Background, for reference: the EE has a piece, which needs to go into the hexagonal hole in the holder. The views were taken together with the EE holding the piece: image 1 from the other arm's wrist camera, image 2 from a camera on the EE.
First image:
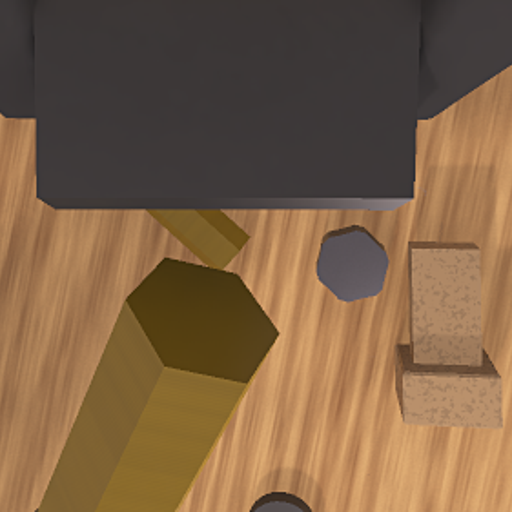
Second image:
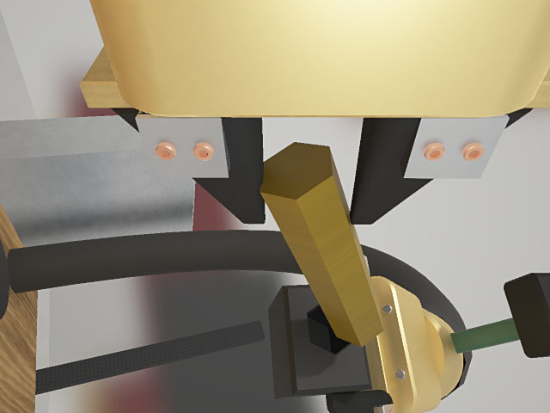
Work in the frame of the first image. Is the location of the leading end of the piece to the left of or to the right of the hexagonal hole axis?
Right
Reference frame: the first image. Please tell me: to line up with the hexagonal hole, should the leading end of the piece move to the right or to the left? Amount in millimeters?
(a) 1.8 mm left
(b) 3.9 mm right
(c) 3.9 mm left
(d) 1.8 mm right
a
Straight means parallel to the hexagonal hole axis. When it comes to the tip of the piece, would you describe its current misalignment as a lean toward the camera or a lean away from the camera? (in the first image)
Toward
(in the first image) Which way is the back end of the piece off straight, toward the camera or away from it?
Away from the camera, by 26°.
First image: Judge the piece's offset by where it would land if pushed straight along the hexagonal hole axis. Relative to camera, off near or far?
Near
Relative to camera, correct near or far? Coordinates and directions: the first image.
Far
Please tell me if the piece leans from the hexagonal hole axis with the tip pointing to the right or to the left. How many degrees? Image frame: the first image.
18° right
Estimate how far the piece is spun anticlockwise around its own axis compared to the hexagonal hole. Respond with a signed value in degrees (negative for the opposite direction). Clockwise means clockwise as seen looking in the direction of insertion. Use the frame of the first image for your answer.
-4
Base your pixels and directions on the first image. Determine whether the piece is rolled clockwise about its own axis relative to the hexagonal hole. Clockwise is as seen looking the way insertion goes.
Yes
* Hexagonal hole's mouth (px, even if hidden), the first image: (191, 186)
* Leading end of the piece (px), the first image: (203, 316)
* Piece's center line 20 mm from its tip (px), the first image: (159, 406)
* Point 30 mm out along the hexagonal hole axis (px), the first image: (190, 390)
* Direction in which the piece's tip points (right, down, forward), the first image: [0.30, -0.80, -0.52]
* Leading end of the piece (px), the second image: (358, 321)
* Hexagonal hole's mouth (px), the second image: (332, 325)
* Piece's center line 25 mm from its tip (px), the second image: (345, 291)
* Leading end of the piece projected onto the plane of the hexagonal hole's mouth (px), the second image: (346, 328)
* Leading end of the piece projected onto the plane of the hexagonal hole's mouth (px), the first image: (204, 197)
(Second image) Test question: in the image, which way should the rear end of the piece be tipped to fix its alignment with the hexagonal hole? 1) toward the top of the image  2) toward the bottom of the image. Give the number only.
2
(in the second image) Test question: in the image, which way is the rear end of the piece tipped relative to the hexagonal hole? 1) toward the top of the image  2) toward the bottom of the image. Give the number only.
1
